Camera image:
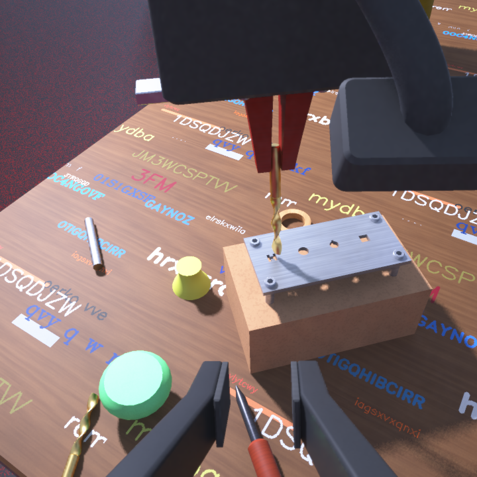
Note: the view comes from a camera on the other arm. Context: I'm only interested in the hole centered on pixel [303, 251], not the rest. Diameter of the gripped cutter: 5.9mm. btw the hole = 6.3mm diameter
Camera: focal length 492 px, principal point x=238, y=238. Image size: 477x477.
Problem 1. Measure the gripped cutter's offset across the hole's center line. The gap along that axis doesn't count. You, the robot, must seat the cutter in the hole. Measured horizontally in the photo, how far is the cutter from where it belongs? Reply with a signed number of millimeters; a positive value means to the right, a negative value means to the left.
-15 mm
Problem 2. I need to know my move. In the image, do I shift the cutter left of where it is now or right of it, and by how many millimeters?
Right of it, 15 mm
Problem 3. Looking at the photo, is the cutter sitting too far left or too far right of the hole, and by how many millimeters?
Too far left, 15 mm
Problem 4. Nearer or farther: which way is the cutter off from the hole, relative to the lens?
Nearer
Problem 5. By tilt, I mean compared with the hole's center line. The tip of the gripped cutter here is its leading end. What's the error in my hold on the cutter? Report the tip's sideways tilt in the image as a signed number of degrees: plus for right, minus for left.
3°
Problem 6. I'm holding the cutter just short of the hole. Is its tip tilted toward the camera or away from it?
Toward the camera.
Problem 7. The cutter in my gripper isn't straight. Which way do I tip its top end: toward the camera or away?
Toward the camera.
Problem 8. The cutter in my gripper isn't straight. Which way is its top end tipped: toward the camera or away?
Away from the camera.
